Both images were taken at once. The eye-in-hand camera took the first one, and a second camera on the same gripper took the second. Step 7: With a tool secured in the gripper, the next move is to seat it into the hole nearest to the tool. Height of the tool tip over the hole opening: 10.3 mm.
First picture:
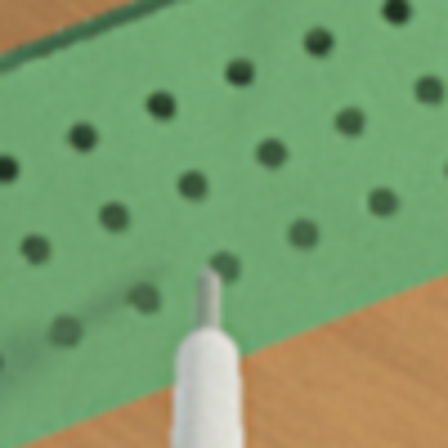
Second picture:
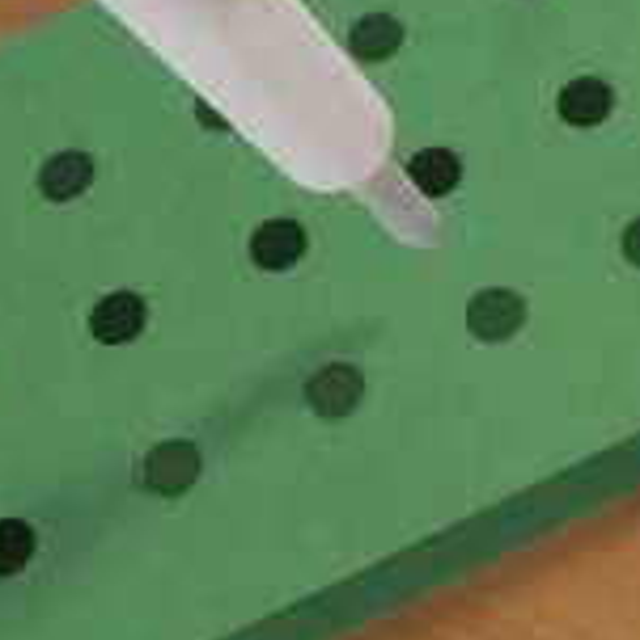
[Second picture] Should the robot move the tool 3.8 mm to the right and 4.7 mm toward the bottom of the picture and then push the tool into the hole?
Yes. It's already straight, so go ahead.

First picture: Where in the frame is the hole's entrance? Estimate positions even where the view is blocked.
(224, 267)

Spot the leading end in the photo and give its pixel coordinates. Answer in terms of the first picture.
(208, 266)

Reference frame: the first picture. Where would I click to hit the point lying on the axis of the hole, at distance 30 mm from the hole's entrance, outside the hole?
(224, 342)

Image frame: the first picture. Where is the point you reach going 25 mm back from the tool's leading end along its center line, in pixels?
(207, 330)

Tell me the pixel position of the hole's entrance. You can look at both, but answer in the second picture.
(492, 312)

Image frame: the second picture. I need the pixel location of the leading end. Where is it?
(436, 244)

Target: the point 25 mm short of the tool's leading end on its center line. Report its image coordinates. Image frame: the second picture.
(366, 170)

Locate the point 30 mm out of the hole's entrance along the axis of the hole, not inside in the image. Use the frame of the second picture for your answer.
(415, 234)

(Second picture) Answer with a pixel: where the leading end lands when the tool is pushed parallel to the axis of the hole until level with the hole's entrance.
(461, 270)

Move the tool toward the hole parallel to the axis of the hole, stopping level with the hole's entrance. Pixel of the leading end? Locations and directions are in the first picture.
(208, 243)
